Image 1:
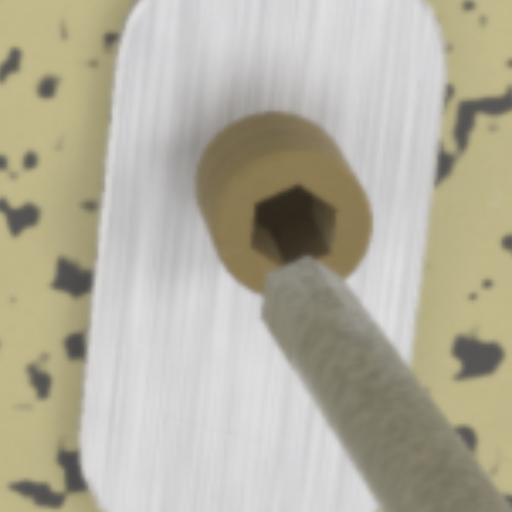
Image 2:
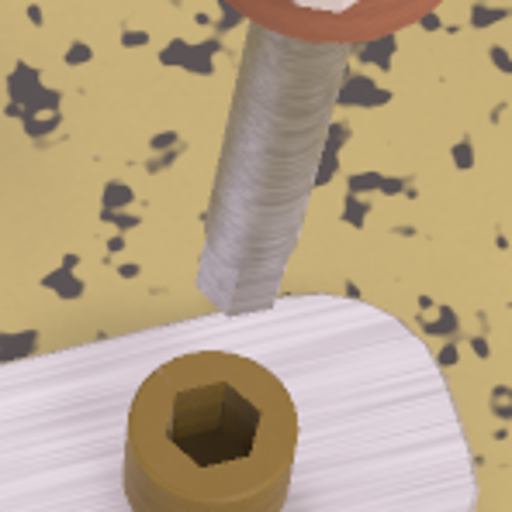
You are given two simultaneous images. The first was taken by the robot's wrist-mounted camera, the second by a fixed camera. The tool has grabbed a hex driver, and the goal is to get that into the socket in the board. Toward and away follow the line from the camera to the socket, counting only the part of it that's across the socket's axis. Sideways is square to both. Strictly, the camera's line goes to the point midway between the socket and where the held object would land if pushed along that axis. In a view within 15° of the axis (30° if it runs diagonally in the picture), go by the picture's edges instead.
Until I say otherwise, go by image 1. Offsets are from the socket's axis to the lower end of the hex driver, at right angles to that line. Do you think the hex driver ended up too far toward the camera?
Yes
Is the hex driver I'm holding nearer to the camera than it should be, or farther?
It's nearer than it should be.
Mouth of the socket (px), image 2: (213, 424)
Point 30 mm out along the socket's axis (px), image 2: (237, 251)
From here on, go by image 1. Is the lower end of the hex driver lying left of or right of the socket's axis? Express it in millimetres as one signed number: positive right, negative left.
-1.9
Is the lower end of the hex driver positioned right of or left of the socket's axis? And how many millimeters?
Left, 1.9 mm
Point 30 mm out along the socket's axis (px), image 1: (373, 389)
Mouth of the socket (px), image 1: (293, 228)
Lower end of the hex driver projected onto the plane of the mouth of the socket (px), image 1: (257, 204)
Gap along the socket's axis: 18.4 mm
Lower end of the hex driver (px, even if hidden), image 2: (239, 278)
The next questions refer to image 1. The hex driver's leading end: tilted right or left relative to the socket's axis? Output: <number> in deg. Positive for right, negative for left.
-5
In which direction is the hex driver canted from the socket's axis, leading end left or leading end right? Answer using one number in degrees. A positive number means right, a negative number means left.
-5
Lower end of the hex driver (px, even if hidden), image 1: (300, 295)
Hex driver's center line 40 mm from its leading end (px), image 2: (293, 60)
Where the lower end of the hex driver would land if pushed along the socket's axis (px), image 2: (224, 383)
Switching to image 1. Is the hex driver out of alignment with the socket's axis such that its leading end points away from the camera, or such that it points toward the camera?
Toward
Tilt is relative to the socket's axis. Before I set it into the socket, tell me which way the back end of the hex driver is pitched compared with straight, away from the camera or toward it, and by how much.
Away from the camera by 3°
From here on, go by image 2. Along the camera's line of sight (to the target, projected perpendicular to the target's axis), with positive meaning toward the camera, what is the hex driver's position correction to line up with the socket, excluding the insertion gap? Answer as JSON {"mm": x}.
{"mm": 3.9}
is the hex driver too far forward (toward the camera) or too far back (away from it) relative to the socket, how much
too far back, 3.9 mm
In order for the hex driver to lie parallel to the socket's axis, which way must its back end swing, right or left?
Left
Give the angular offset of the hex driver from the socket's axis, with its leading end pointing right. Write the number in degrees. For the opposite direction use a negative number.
-2
